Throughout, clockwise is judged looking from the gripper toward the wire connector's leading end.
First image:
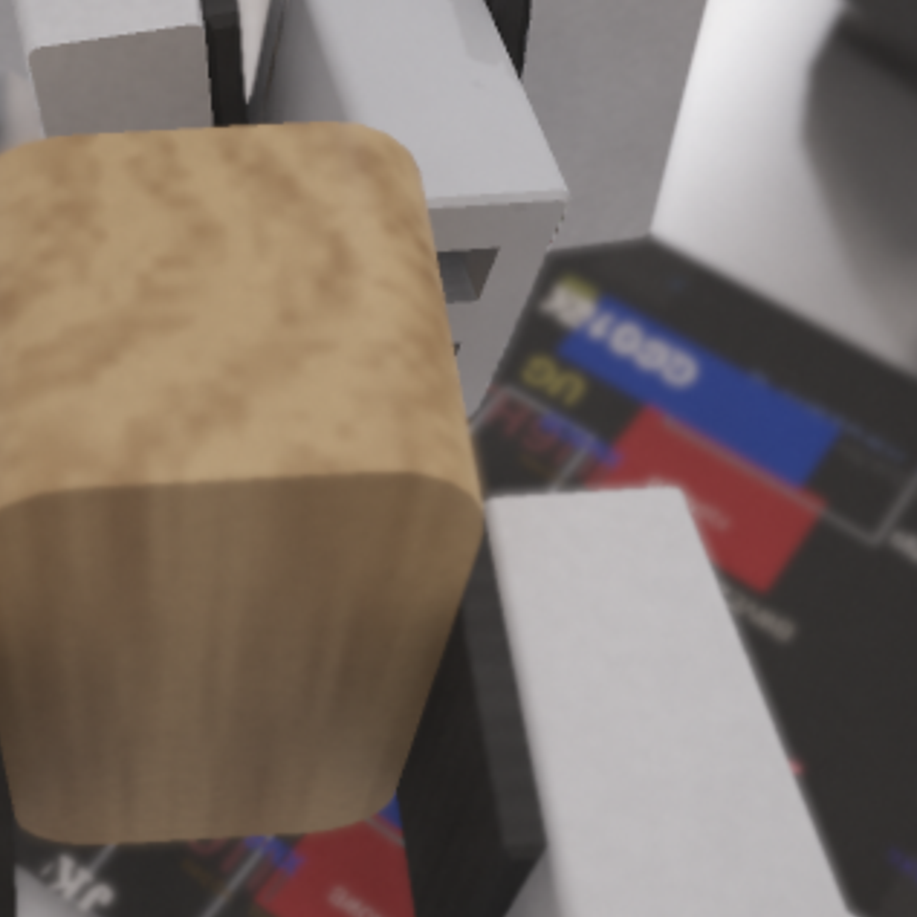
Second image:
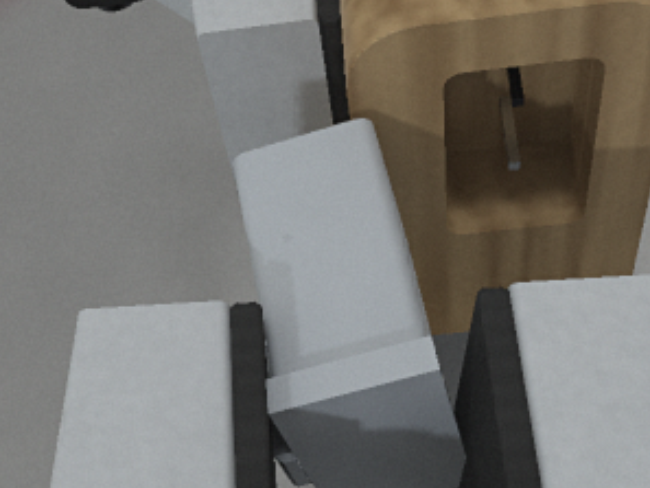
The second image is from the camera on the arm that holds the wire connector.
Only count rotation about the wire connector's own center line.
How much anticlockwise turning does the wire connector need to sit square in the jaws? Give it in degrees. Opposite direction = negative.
-12
